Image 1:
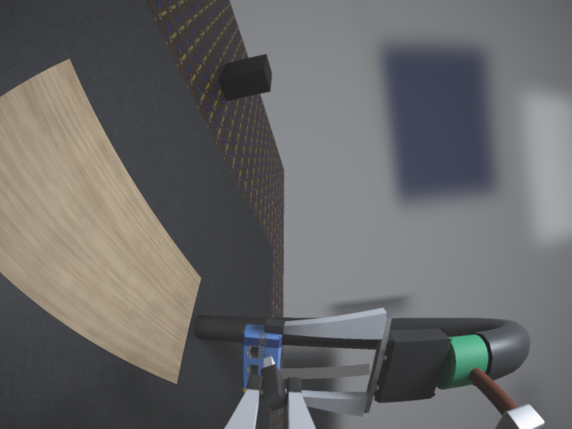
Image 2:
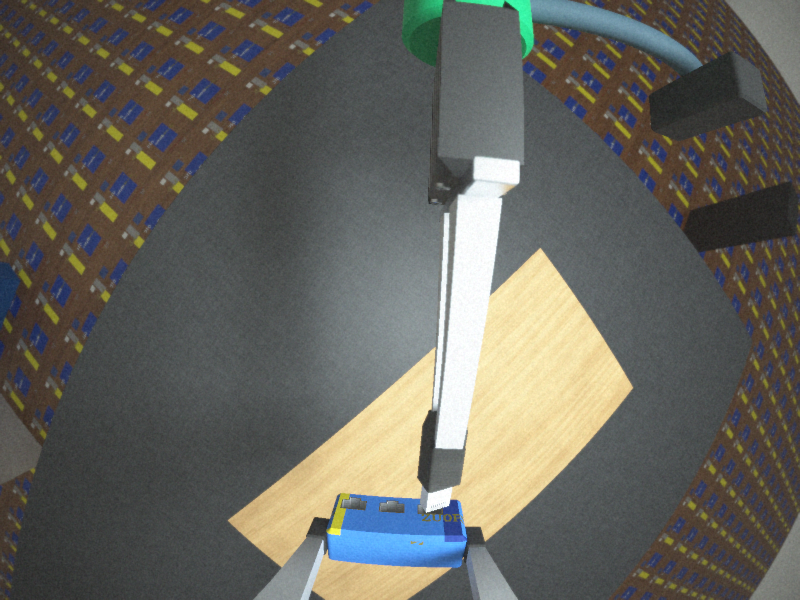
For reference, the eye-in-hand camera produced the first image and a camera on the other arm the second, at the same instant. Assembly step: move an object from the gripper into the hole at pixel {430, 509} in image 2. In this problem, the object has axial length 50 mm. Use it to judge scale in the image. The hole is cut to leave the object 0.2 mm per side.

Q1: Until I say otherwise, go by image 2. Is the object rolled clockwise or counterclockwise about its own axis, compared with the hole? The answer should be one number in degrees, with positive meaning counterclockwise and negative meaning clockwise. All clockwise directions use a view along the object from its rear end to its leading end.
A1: 25
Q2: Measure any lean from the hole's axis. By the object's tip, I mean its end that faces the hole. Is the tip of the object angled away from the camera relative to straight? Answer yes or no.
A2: yes
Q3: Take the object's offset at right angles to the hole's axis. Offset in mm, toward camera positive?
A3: 13.9 mm
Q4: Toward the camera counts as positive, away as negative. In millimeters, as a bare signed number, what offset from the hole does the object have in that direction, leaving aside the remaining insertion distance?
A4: 13.9
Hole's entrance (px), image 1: x=254, y=352
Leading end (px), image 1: x=270, y=362
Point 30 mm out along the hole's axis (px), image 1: x=250, y=372
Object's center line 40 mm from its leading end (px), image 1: x=274, y=393
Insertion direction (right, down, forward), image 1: [0.00, -0.03, 1.00]
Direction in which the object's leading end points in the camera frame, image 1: [-0.12, -0.03, 0.99]
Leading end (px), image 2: x=434, y=504
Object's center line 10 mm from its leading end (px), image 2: x=436, y=489
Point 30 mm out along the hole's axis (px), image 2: x=435, y=461
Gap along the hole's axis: 14.5 mm
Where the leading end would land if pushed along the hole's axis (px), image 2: x=431, y=527
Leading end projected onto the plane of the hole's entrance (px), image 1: x=271, y=353
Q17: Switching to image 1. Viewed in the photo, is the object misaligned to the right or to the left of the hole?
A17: Right
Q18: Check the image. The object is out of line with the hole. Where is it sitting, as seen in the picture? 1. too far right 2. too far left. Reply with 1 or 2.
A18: 1
